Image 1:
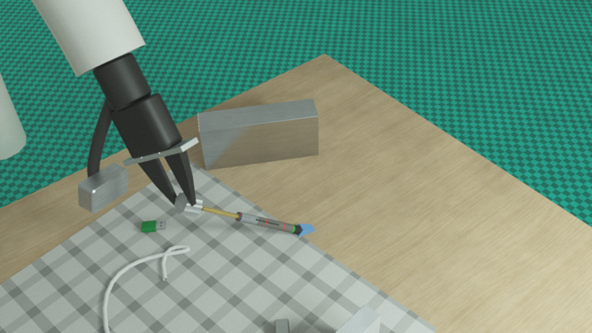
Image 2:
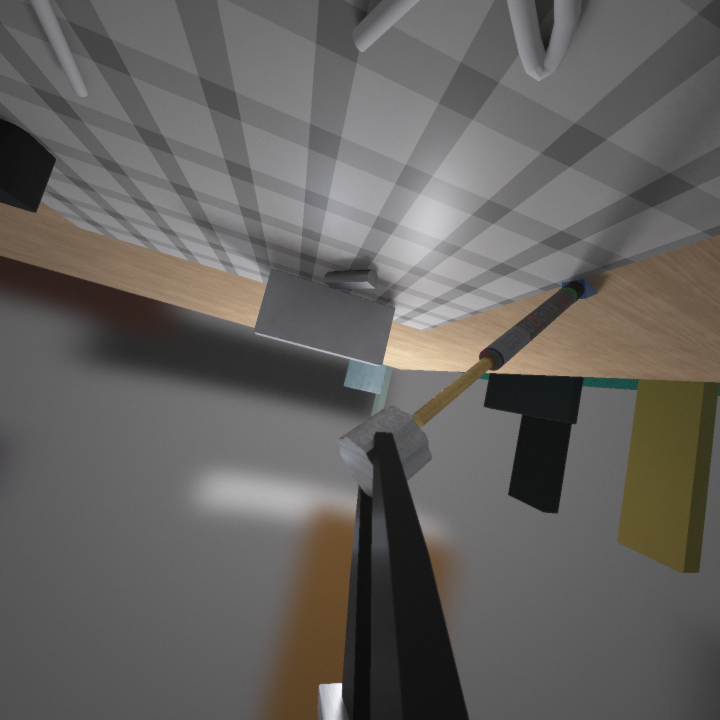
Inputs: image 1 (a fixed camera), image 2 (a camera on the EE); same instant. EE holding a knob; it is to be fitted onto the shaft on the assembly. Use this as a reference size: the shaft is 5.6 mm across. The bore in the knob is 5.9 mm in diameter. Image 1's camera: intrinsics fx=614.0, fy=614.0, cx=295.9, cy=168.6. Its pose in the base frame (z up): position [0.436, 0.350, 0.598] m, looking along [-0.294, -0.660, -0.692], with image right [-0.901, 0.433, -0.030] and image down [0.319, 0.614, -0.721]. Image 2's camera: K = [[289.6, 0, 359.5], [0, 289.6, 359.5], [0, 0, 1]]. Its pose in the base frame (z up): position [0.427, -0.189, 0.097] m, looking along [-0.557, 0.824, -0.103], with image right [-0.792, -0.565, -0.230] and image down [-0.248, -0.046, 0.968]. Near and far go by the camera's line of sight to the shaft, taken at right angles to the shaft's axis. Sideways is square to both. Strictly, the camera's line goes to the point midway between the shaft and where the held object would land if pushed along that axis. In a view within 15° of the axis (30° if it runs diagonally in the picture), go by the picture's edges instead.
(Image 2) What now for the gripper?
Tilt the knob's tail end 2° down in the image, pivoting on its leading end. Shift the knob 1.1 mm up in the image. Then guide it straight on.

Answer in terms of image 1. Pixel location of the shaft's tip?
[202, 208]

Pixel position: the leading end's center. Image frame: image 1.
[196, 205]

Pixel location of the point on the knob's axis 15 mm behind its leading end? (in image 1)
[185, 203]

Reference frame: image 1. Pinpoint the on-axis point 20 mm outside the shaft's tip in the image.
[187, 204]

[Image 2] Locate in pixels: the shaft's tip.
[417, 421]

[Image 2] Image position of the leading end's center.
[405, 435]

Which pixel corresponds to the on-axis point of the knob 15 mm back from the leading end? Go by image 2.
[373, 459]

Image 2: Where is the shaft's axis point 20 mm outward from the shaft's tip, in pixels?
[378, 453]

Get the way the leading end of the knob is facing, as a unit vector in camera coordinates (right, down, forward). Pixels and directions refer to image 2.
[0.77, -0.41, 0.49]

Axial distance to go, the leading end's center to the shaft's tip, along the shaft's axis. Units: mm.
7.7 mm

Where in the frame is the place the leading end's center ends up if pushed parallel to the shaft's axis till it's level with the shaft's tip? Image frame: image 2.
[419, 423]

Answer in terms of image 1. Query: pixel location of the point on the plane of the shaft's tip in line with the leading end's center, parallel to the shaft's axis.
[202, 207]

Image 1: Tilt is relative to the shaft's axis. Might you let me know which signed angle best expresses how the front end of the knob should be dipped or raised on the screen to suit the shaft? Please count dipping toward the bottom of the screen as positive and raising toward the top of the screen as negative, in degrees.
+2°

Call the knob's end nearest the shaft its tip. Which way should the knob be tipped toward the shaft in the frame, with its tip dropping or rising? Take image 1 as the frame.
dropping
